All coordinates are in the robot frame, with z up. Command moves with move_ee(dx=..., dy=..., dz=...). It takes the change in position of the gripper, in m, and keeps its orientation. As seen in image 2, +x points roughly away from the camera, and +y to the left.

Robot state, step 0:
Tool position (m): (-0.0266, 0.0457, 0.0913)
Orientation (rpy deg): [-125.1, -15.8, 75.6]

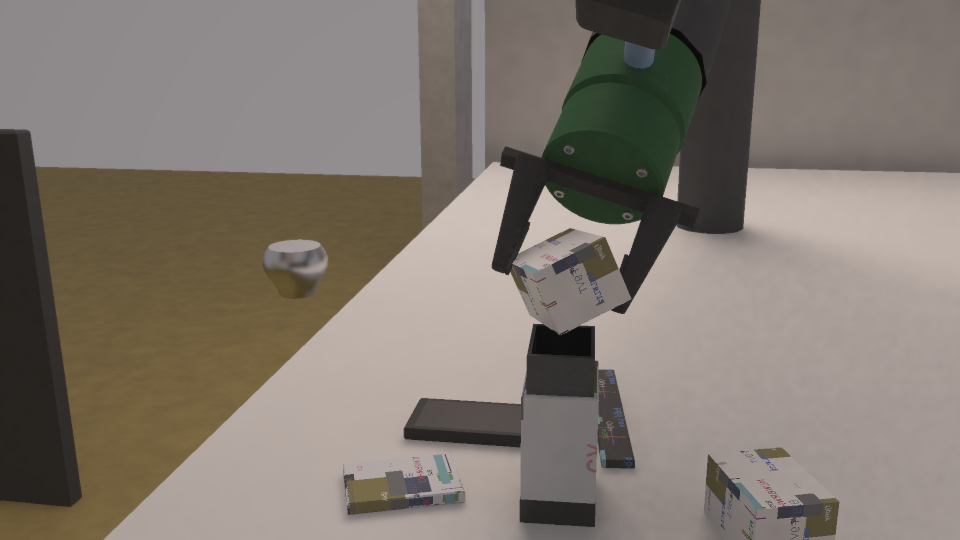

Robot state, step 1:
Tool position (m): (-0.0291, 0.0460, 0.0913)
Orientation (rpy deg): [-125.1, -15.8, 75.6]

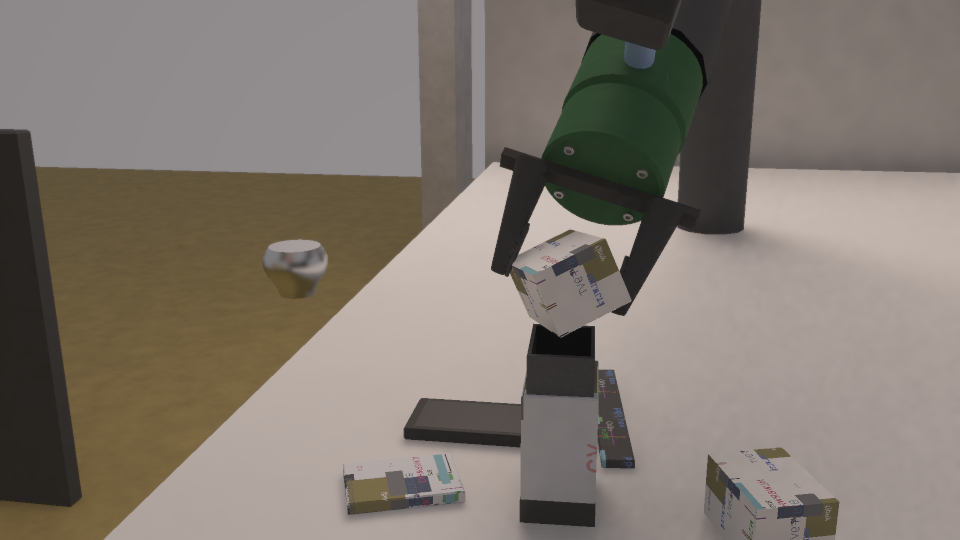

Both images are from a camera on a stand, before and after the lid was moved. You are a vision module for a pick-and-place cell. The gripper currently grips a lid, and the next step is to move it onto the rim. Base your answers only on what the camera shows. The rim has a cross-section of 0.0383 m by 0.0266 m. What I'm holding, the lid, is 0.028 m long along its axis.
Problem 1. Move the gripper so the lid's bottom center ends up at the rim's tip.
move_ee(dx=-0.0099, dy=0.0073, dz=-0.0098)
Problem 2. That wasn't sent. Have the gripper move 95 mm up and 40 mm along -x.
move_ee(dx=-0.0400, dy=0.0000, dz=0.0950)
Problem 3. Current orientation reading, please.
[-125.1, -15.8, 75.6]
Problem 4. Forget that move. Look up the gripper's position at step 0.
(-0.0266, 0.0457, 0.0913)
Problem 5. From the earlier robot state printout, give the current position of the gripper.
(-0.0291, 0.0460, 0.0913)
